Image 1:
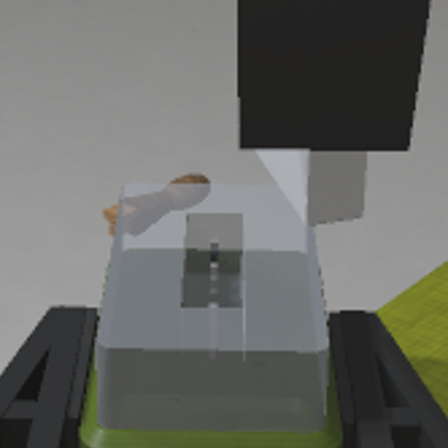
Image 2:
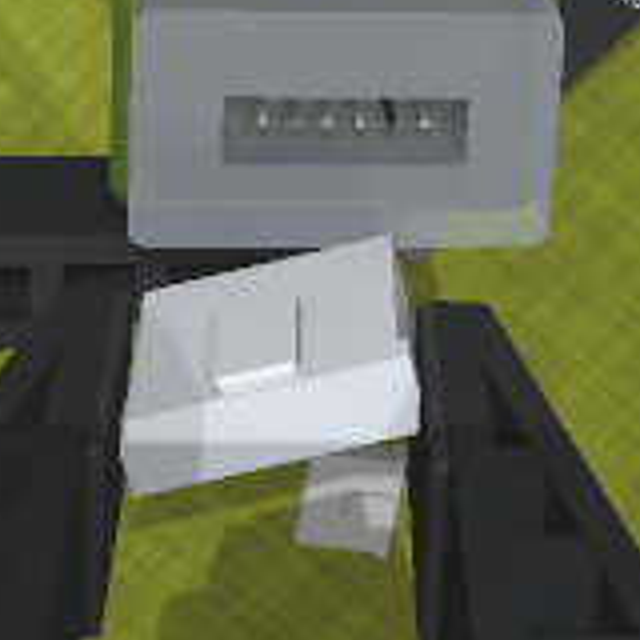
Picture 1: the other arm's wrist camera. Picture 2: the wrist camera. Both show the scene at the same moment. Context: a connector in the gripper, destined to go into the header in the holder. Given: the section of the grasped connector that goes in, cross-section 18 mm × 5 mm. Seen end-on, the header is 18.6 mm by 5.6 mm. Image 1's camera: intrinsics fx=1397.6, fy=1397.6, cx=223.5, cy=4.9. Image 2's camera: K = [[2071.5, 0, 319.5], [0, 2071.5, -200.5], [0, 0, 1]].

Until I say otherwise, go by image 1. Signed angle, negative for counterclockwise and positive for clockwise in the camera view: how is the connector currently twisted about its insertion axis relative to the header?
-17°
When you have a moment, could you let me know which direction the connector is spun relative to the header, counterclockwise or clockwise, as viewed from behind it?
Counterclockwise
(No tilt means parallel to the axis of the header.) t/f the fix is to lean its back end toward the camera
false
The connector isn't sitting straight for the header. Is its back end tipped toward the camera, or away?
Toward
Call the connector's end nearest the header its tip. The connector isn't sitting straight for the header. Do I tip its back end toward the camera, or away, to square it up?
Away
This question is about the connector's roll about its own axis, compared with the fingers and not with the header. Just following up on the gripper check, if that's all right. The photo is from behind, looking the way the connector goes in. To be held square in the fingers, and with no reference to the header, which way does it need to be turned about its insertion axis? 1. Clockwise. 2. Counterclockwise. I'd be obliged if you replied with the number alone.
1
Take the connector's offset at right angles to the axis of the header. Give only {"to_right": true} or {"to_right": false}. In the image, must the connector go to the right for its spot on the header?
{"to_right": false}
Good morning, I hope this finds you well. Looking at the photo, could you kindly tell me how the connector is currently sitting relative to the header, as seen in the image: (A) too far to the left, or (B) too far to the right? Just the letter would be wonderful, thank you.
B
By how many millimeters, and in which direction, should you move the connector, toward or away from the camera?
5.5 mm away from the camera
